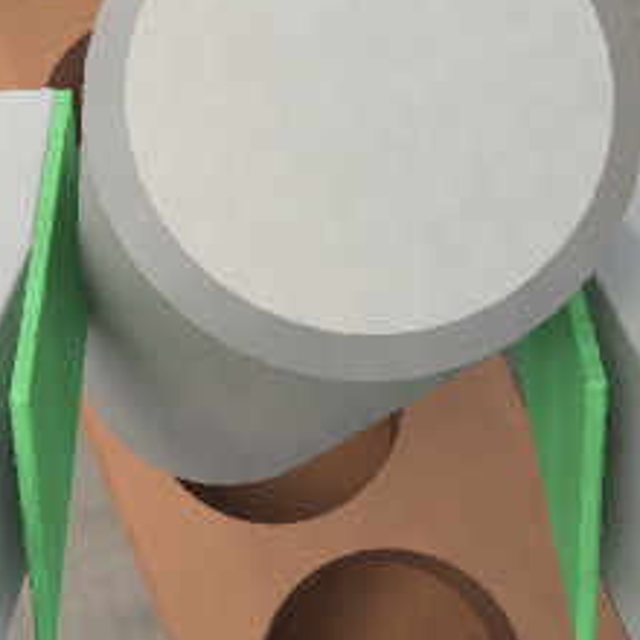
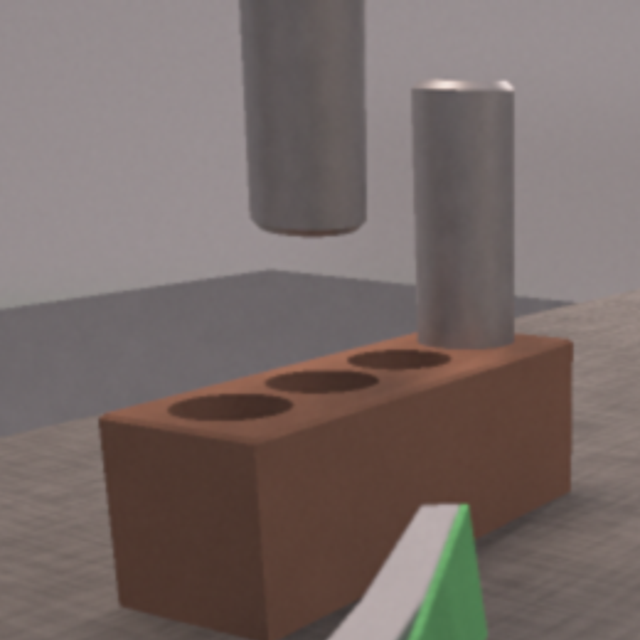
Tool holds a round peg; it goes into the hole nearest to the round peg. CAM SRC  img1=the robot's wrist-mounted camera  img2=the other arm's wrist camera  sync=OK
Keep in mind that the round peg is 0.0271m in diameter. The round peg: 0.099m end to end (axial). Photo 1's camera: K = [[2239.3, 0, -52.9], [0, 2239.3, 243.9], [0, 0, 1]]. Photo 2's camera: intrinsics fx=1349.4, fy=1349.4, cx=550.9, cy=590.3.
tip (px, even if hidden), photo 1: [221, 337]
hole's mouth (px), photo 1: [272, 395]
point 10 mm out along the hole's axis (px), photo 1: [271, 384]
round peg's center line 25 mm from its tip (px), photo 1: [243, 301]
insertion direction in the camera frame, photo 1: [0.15, 0.18, 0.97]
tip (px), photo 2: [309, 226]
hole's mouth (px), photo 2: [322, 381]
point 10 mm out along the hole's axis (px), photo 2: [319, 339]
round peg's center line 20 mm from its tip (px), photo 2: [306, 137]
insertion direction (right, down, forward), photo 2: [-0.01, 0.94, 0.35]
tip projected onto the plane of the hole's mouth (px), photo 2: [317, 377]
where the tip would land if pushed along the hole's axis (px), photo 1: [231, 385]
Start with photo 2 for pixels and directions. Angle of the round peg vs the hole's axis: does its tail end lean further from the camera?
no
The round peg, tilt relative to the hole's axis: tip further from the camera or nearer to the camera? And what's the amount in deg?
5.7° further
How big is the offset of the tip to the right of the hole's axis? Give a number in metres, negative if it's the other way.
-0.0011
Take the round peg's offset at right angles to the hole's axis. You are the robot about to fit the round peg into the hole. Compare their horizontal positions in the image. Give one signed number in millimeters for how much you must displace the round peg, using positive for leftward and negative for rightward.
-1.1 mm
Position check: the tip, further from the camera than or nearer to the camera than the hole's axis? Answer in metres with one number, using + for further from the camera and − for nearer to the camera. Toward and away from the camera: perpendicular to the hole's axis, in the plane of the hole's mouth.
0.0043
